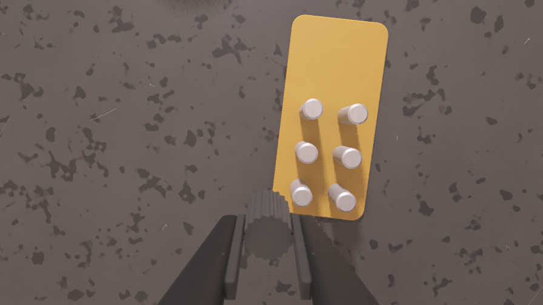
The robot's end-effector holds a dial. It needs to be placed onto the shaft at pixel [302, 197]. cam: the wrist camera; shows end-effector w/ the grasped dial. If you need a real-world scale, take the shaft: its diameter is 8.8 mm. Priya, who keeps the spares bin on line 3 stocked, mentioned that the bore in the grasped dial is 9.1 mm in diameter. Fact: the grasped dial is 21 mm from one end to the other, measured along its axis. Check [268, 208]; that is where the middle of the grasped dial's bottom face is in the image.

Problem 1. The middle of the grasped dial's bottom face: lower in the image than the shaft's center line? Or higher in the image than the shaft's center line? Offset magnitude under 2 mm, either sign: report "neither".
neither
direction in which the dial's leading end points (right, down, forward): [0.00, -0.26, 0.97]
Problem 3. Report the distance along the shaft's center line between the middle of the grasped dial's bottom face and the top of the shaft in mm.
Hard to tell from nearly end-on: roughly 14 to 30 mm. A side view would help.
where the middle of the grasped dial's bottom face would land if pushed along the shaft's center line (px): [269, 196]
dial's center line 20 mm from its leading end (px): [268, 236]
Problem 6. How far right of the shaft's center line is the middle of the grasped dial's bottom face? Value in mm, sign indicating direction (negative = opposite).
-14.1
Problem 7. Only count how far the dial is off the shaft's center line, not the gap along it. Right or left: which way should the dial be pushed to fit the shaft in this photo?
It should be pushed to the right.
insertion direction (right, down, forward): [0.03, -0.07, 1.00]
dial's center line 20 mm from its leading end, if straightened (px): [266, 224]
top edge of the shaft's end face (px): [302, 189]
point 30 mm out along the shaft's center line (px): [309, 216]
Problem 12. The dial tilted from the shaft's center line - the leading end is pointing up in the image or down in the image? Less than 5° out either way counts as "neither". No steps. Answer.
up
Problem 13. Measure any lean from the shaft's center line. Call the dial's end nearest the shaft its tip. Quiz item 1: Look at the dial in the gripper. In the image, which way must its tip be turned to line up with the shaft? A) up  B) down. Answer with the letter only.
B
